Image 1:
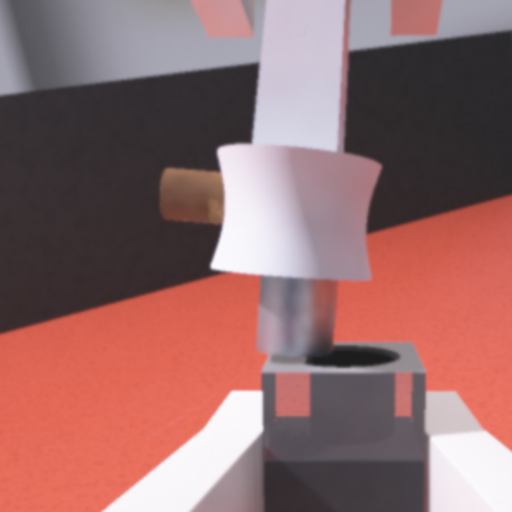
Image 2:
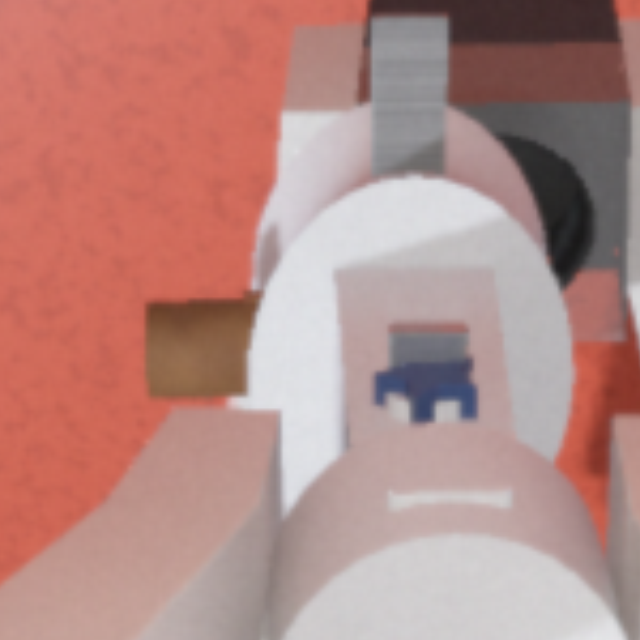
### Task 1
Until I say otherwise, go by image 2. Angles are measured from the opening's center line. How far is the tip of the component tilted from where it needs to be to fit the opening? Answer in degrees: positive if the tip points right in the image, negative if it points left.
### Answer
-4°
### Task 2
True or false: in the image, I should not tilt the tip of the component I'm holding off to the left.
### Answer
True
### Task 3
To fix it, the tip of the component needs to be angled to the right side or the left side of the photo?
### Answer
It needs to be angled to the right side.
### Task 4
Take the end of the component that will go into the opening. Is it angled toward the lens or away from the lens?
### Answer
Away from the lens
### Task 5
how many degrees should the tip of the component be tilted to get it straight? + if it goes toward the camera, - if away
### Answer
+4°
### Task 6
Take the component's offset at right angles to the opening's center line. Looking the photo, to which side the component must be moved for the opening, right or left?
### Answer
Right
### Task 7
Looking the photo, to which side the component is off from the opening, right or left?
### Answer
Left
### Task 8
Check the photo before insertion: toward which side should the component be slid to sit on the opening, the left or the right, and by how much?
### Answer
The right, 9 mm
